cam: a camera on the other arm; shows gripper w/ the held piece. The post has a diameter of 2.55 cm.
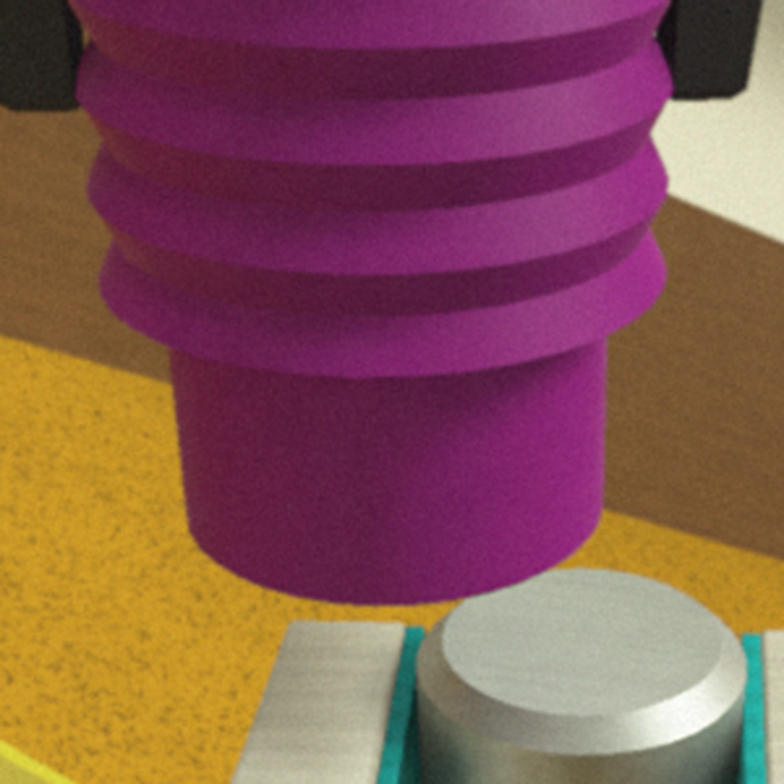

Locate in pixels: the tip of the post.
(582, 637)

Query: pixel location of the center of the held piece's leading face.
(396, 504)

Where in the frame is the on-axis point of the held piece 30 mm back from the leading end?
(378, 86)

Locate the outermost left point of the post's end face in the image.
(442, 639)

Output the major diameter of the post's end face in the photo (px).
279 px

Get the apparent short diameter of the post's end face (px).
146 px

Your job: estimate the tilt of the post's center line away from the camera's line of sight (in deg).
58 degrees

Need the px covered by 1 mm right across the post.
13.0

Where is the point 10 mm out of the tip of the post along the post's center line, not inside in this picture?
(584, 522)

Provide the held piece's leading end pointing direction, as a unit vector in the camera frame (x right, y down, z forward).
[-0.02, 0.86, 0.52]

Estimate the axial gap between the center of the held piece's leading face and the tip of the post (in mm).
12 mm

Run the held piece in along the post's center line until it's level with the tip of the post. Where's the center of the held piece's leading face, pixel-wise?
(402, 645)

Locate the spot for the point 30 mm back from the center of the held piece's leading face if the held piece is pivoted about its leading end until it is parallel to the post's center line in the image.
(378, 86)

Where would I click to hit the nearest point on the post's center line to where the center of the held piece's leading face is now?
(584, 497)

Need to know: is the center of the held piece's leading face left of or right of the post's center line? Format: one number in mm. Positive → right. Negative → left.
-14

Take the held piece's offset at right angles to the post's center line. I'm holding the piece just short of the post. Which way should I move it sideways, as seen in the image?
Right.

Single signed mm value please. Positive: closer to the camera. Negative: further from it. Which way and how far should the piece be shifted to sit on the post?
-1
